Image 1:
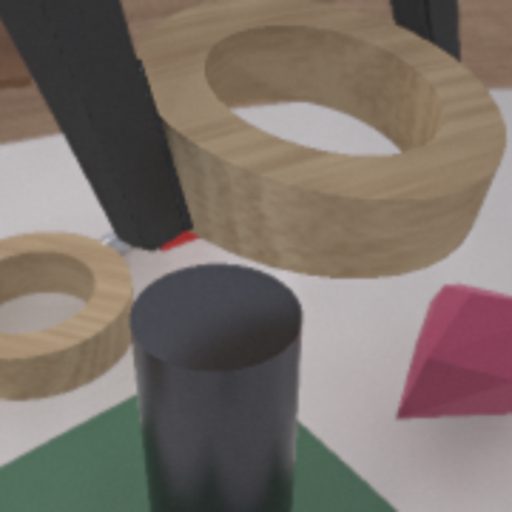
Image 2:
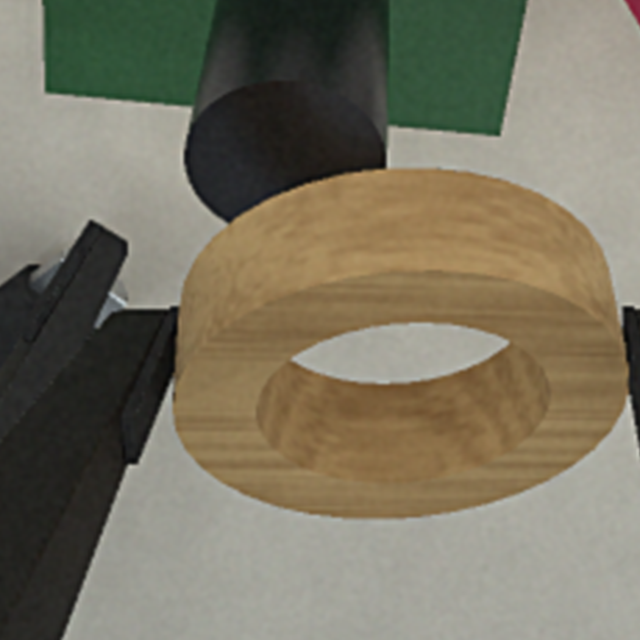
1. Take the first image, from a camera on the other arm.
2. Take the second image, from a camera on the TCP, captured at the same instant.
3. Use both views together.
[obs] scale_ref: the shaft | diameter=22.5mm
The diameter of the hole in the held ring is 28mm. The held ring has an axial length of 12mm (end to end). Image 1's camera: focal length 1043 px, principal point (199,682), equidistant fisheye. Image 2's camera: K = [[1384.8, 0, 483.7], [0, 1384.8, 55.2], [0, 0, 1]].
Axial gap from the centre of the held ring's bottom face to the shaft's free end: 19.5 mm
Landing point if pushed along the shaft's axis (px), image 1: (300,284)
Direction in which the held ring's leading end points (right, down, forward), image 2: [-0.10, -0.70, 0.71]
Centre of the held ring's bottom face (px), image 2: (398,306)
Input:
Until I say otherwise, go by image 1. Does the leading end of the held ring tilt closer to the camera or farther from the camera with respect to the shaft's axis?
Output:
Farther
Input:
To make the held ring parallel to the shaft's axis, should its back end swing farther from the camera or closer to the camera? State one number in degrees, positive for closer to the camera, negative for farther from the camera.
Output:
-5
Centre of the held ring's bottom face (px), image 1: (305,161)
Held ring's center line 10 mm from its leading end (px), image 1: (322,96)
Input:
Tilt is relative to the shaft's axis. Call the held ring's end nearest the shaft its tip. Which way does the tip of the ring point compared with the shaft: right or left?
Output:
Left
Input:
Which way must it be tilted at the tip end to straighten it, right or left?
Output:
right
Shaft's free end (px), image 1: (216,314)
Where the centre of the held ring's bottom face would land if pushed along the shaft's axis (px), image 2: (399,184)
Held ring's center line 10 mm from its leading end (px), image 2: (403,392)
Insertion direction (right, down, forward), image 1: [0.03, 0.51, 0.86]
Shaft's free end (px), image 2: (286,163)
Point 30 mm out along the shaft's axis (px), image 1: (210,112)
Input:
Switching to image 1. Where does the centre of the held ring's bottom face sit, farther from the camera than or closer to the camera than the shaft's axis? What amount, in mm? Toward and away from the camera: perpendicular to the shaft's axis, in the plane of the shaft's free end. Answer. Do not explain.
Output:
6.8 mm farther
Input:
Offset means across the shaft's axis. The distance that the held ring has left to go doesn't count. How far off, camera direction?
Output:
6.8 mm too far from the camera.
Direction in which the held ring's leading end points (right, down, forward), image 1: [-0.13, 0.42, 0.90]
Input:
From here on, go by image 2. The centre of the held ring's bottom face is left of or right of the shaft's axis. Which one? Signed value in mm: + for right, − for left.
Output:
12.7
